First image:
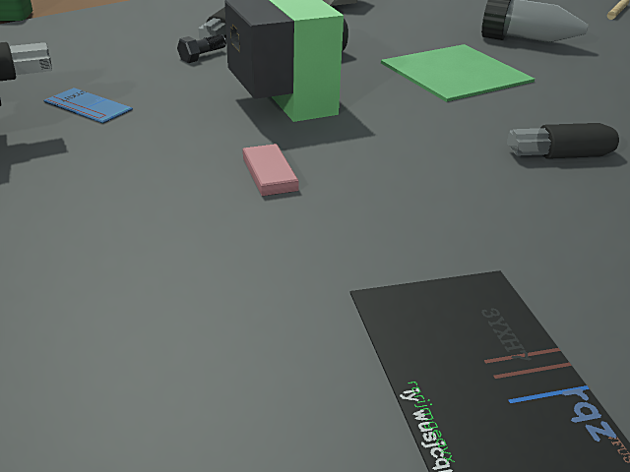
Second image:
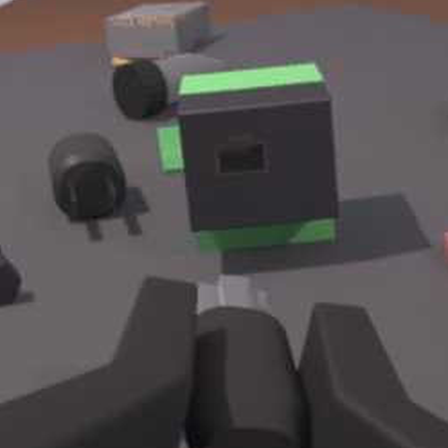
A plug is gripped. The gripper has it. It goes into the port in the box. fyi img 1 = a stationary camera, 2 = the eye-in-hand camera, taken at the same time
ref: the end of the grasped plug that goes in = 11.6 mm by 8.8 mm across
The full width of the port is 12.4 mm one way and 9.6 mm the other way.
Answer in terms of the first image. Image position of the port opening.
[235, 39]

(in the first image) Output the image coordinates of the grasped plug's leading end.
[48, 56]

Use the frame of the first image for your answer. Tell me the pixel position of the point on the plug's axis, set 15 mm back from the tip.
[12, 60]

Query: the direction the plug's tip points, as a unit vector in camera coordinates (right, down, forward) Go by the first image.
[0.90, -0.22, 0.39]

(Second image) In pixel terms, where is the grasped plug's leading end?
[228, 303]

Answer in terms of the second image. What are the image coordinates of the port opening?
[241, 159]

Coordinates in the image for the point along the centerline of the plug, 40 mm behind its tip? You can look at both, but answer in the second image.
[247, 429]

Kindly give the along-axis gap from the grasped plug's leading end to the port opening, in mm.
83 mm

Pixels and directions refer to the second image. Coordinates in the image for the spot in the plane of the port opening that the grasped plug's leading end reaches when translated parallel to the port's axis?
[226, 160]

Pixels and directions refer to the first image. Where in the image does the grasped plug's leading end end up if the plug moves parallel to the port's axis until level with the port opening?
[232, 36]

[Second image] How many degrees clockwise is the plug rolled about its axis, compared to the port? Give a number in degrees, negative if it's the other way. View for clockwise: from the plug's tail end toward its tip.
+15.7

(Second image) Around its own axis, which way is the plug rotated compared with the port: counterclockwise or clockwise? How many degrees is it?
Clockwise, 15.7 degrees

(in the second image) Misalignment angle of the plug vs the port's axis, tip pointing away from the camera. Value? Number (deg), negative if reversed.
+1.4

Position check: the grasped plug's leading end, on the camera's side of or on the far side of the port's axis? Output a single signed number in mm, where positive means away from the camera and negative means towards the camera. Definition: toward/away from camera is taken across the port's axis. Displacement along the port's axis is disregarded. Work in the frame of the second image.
0

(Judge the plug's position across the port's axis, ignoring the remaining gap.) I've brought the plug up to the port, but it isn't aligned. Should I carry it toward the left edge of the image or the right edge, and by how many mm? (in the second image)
The right edge, 4 mm

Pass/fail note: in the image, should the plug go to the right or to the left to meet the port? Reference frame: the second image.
To the right
